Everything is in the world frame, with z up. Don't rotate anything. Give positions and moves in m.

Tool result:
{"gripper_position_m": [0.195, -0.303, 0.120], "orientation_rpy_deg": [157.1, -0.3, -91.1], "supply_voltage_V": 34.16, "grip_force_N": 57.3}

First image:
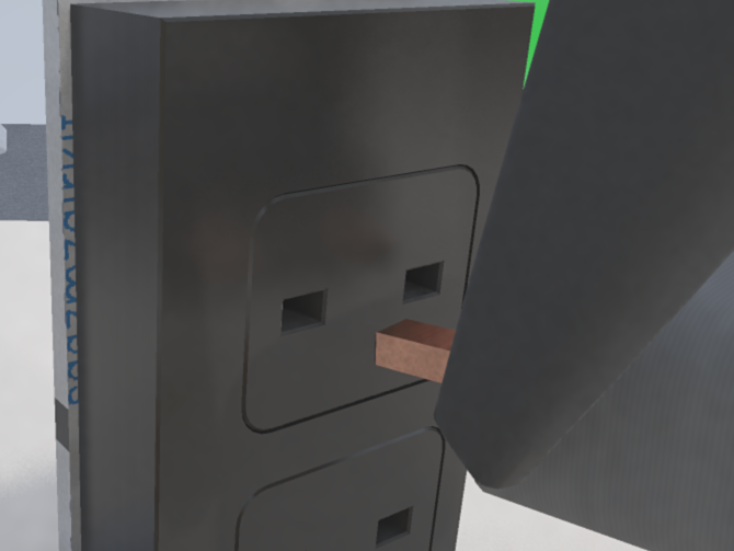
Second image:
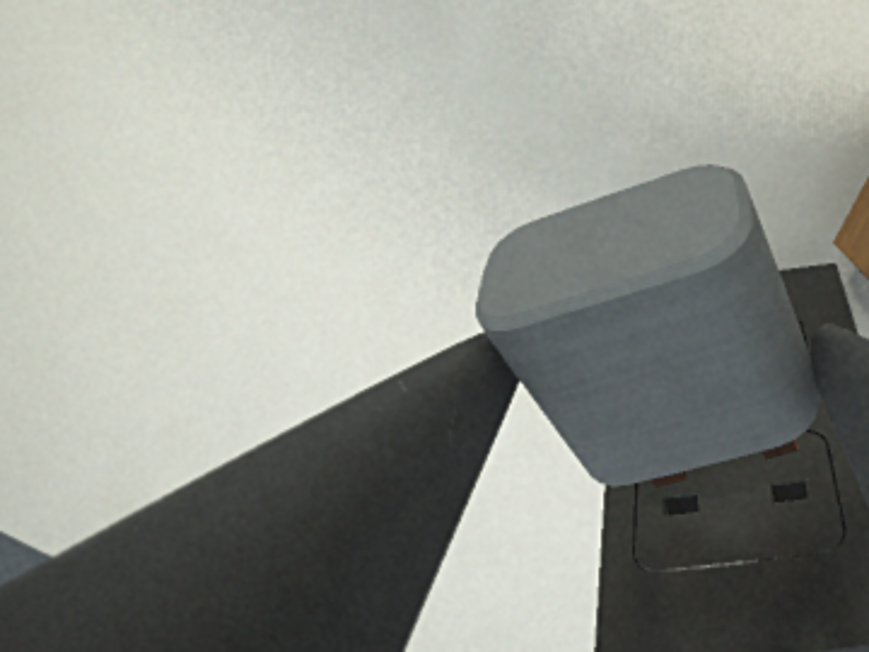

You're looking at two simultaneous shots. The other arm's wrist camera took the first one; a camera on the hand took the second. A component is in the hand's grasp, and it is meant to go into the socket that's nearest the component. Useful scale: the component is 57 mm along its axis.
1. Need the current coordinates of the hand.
[0.195, -0.303, 0.120]
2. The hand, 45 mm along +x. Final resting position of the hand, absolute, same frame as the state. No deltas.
[0.240, -0.303, 0.120]
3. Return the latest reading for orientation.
[157.1, -0.3, -91.1]
